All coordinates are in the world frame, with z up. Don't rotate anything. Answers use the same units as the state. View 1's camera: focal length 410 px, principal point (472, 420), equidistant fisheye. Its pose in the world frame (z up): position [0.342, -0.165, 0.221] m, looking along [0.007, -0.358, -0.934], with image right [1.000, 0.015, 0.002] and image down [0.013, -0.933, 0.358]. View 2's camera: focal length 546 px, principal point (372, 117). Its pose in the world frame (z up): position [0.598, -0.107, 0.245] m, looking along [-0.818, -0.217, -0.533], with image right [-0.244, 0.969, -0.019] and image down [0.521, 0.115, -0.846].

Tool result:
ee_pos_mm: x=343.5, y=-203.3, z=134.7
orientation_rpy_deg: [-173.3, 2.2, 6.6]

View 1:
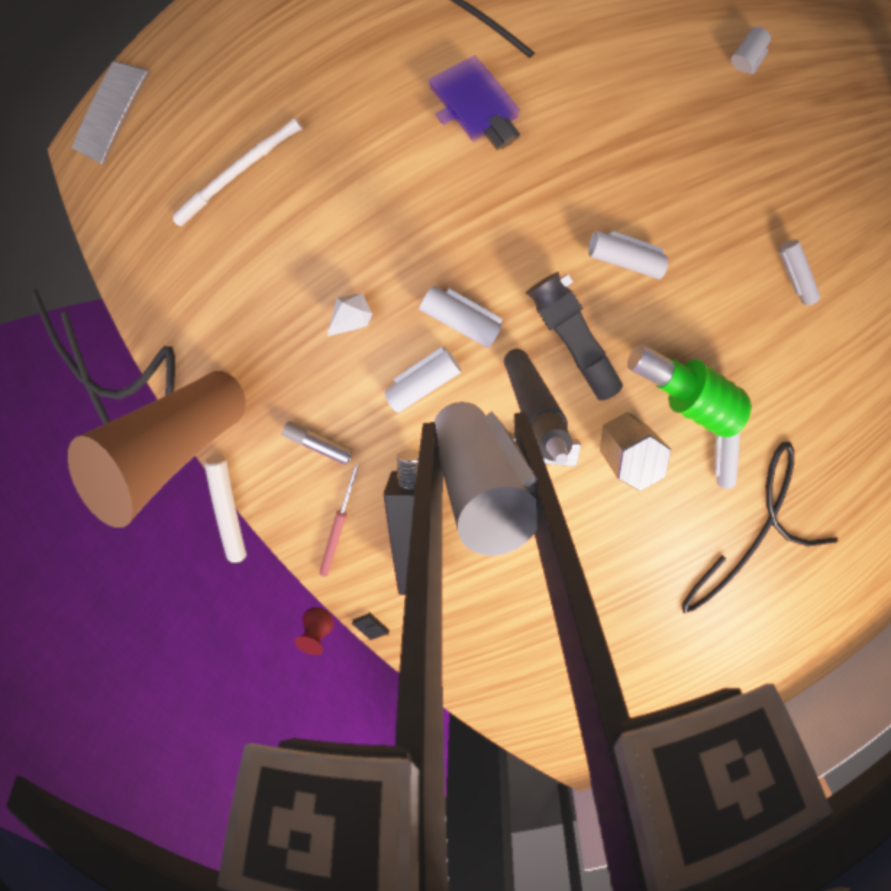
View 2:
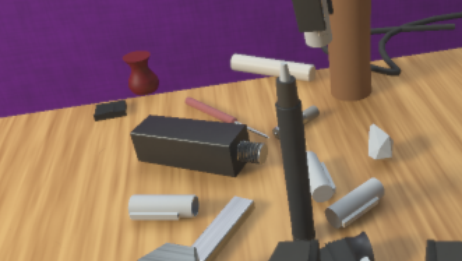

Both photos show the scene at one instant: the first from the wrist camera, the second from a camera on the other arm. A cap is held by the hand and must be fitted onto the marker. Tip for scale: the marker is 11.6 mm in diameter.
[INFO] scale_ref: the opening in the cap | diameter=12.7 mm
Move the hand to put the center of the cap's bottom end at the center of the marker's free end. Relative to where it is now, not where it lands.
x=28.0, y=-9.6, z=-1.4
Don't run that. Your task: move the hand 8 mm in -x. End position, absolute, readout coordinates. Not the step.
x=335.5, y=-203.3, z=134.7
